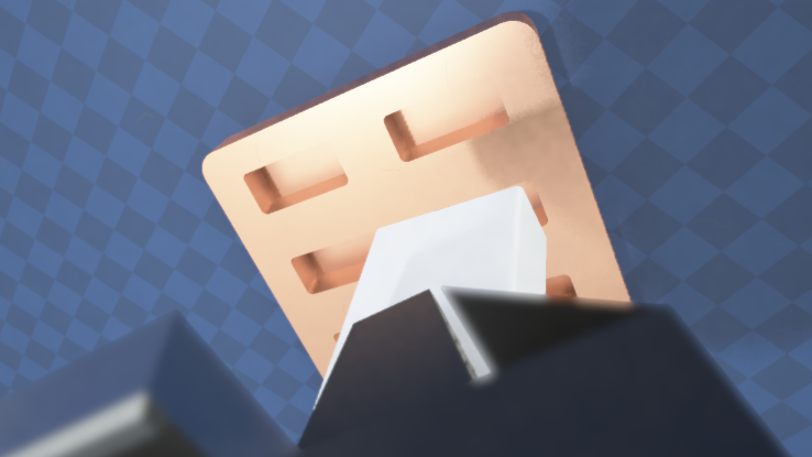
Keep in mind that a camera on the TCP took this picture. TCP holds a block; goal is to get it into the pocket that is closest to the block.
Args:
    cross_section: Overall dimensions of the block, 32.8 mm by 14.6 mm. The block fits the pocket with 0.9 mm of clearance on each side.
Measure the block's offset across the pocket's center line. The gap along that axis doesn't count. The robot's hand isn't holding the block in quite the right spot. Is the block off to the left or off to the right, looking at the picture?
It's off to the right.

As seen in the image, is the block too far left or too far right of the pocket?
Too far right

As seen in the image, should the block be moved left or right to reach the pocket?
Left

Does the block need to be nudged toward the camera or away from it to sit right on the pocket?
Toward it

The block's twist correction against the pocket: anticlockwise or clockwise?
The twist correction is clockwise.

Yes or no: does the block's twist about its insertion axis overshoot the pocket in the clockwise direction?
No

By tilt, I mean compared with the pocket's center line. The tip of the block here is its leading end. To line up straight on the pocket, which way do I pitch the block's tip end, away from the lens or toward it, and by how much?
Away from the lens, 10°

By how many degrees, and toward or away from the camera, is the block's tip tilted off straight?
10 degrees, toward the camera.

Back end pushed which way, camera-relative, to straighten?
Toward the camera.
